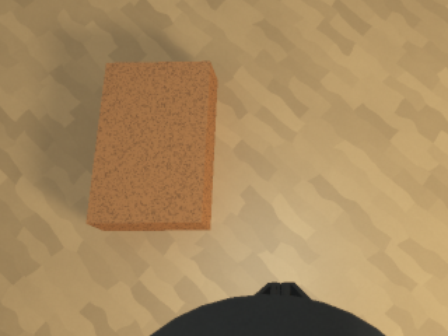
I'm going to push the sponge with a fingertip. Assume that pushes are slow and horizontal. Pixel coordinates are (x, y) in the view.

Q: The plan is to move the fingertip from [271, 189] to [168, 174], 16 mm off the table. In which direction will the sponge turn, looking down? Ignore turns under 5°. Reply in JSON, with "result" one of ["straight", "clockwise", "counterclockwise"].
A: {"result": "clockwise"}
